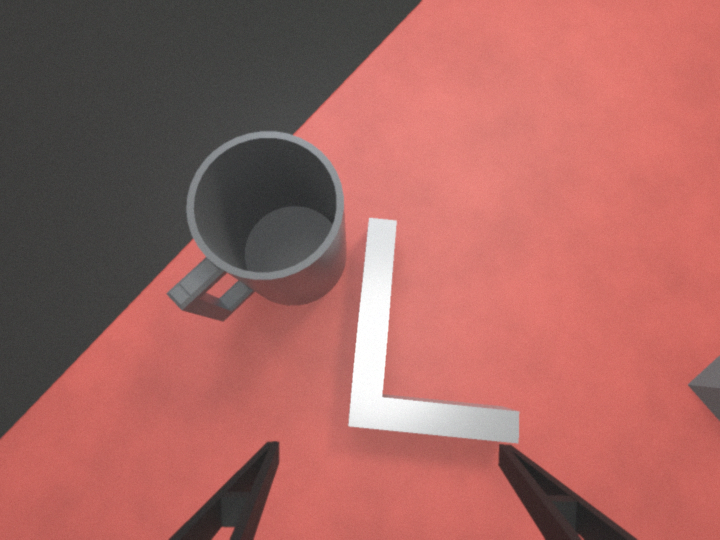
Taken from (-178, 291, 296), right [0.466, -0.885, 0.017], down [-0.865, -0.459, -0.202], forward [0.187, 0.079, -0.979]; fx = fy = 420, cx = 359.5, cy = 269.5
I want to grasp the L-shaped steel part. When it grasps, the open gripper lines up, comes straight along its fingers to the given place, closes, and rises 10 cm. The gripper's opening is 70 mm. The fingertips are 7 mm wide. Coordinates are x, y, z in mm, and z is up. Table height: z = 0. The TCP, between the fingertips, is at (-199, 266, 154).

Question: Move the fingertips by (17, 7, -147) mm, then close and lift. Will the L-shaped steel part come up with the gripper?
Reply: Yes
